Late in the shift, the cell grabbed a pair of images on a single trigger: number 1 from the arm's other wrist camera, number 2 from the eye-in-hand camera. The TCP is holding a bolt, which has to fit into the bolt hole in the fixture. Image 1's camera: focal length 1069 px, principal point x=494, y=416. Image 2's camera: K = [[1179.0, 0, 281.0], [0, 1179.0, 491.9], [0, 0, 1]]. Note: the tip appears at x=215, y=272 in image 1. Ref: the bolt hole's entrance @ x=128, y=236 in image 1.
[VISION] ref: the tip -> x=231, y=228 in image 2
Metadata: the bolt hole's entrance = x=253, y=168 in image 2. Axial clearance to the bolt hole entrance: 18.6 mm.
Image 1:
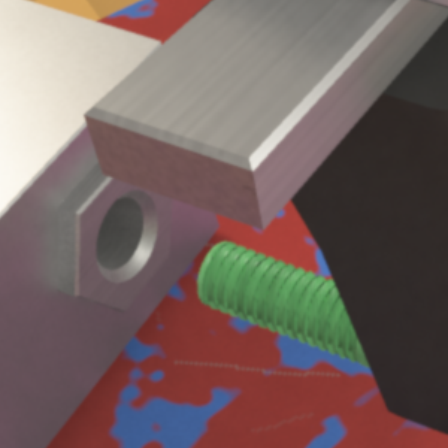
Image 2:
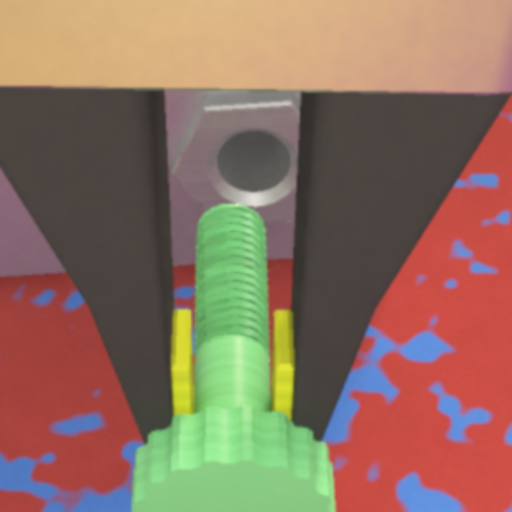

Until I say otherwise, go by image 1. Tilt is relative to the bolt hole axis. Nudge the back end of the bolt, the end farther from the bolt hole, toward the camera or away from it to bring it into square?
Toward the camera

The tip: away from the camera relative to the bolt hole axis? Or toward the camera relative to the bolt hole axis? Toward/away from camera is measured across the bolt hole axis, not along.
Toward

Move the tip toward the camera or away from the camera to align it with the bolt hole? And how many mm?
Away, 5 mm
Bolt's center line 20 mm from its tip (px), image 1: x=339, y=319
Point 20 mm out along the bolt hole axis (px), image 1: x=241, y=277
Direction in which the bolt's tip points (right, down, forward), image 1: [-0.91, -0.35, 0.20]
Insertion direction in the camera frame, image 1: [-0.91, -0.34, 0.23]
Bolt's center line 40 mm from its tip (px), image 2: x=232, y=449
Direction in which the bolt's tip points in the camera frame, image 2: [-0.03, -0.81, 0.59]
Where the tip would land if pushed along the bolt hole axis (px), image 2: x=231, y=149
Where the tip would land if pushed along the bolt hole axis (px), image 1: x=108, y=234

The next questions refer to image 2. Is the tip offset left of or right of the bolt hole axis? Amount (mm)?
Left, 3 mm

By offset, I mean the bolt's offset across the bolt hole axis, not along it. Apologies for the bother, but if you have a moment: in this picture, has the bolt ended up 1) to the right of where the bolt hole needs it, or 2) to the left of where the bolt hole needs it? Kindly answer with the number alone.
2

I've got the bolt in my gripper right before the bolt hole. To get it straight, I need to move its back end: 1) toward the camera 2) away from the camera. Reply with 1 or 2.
1
